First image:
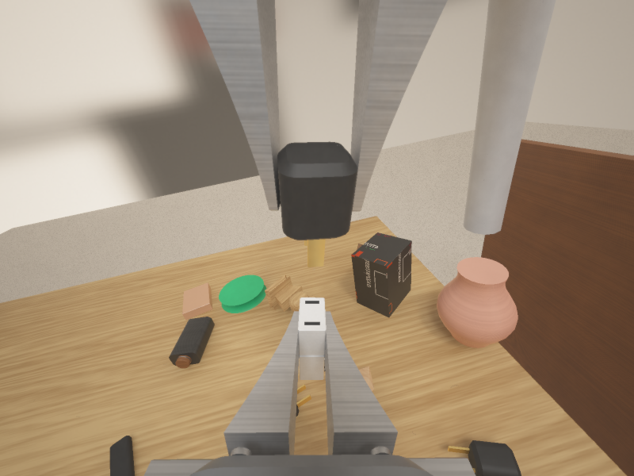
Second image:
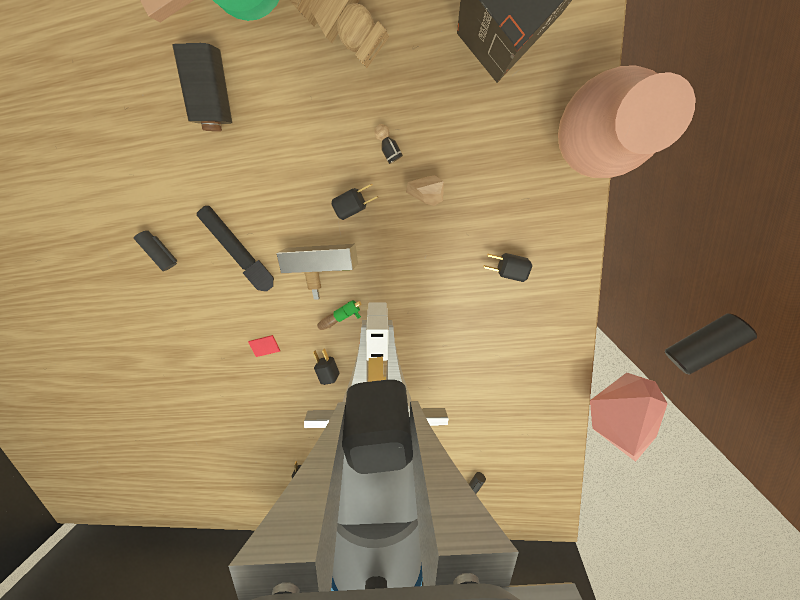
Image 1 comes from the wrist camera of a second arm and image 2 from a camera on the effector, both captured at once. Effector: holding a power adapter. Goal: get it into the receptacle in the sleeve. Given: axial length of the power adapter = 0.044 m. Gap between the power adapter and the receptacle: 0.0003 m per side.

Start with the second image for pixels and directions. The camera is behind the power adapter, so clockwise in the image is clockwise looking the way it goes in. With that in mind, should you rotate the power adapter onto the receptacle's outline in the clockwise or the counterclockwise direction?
Rotate it in the clockwise direction.
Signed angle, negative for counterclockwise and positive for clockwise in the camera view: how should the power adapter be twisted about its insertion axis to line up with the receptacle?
7°
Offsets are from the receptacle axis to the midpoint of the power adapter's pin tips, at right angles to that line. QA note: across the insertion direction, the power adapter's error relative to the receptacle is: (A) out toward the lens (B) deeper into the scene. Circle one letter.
A
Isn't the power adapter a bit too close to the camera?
Yes
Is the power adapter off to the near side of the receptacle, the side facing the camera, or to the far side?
near
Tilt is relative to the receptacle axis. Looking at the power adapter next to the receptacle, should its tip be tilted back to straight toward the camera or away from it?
Its tip should be tilted back away from the camera.
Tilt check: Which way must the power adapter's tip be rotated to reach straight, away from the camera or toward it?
The tip must be rotated 10° away from the camera.
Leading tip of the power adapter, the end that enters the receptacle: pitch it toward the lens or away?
Away
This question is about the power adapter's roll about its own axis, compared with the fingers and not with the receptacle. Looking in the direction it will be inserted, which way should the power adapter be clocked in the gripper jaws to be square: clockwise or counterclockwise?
Clockwise
